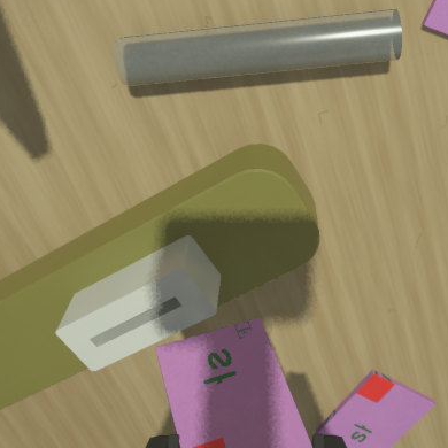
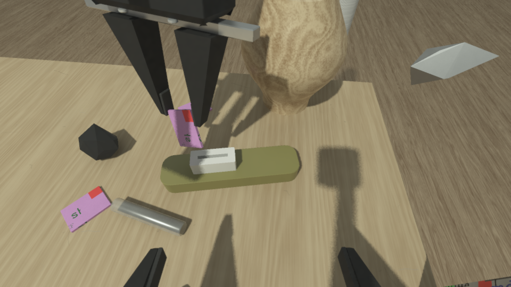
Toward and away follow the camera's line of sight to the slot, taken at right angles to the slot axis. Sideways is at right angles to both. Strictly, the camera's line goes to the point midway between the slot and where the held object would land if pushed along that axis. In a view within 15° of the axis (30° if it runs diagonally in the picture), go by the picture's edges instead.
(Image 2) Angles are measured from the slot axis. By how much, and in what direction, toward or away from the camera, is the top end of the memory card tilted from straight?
29° away from the camera
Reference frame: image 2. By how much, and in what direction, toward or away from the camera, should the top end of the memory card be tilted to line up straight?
29° toward the camera
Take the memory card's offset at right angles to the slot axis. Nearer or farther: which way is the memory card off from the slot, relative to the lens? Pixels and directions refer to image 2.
Farther
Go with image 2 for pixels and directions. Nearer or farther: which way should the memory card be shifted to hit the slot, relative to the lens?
Nearer
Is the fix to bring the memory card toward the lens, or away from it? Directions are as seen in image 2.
Toward the lens, 12 mm.
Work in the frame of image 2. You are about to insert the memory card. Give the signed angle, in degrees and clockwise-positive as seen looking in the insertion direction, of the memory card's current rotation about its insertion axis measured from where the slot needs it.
+32°
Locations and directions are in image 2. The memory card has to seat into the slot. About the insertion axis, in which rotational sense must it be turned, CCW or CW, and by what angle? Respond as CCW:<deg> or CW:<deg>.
CCW:32
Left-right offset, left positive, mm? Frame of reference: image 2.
14 mm
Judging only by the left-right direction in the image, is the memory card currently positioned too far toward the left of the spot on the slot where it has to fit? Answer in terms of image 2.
Yes
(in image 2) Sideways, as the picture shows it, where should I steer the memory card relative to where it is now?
Further right
